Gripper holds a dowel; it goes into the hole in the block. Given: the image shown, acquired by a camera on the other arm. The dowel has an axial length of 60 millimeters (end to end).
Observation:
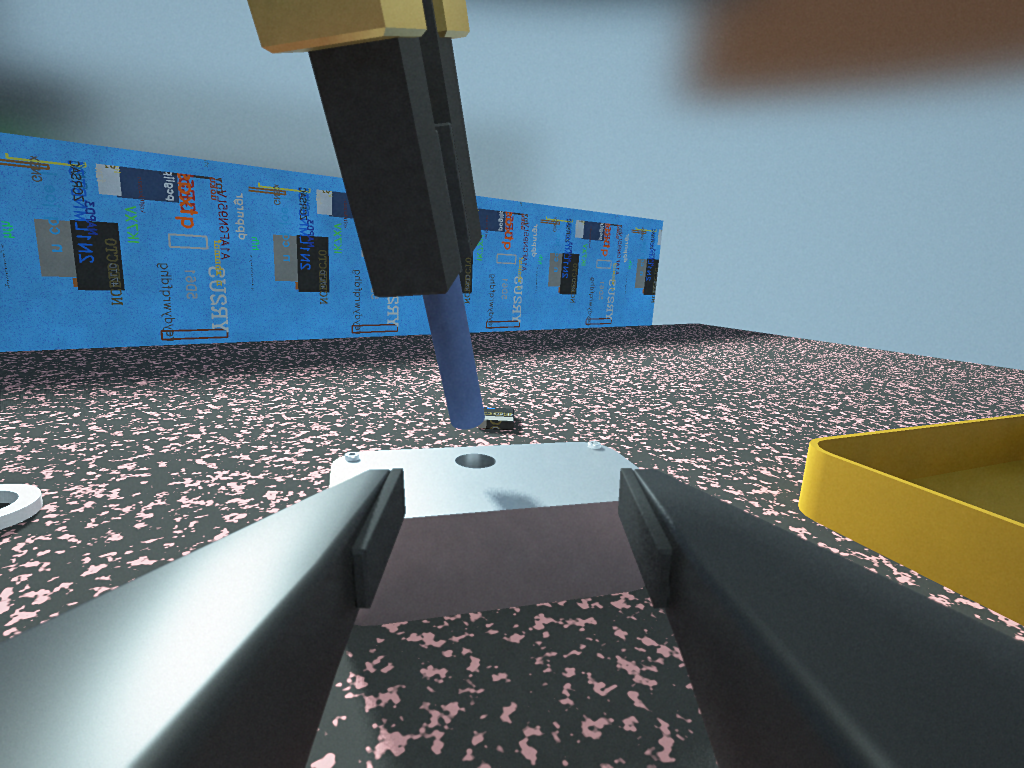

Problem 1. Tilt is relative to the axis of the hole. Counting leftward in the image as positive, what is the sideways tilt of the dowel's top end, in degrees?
11°
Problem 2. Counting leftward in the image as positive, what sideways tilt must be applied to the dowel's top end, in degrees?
-11°
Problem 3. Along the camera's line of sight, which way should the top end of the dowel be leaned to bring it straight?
Away from the camera
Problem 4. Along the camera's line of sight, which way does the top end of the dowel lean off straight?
Toward the camera
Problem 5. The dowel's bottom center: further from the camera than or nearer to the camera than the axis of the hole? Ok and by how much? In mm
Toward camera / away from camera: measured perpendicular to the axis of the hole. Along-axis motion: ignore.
1 mm nearer
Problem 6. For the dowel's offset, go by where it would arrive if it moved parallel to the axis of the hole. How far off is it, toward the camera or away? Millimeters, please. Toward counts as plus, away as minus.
+1 mm
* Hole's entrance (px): (475, 460)
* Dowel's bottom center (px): (467, 419)
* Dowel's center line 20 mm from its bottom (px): (455, 358)
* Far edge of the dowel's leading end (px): (467, 409)
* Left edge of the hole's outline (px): (455, 460)
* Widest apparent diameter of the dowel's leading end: 35 px
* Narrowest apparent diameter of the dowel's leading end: 19 px
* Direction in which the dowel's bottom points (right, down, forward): [0.12, 0.85, 0.51]
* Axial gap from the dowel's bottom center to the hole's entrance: 13 mm
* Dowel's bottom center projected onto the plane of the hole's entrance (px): (466, 462)
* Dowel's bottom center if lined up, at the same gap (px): (477, 418)
